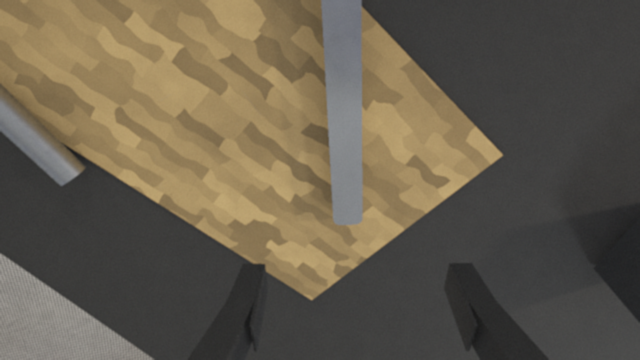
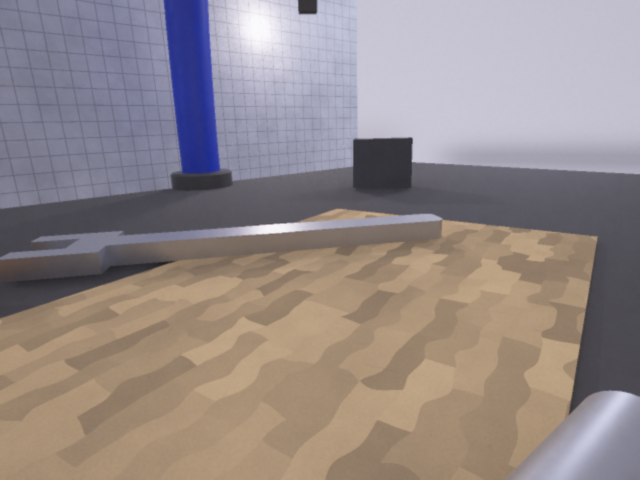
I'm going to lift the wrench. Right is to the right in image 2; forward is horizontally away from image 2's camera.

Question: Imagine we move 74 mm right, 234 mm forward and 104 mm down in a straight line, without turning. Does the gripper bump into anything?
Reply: Yes.
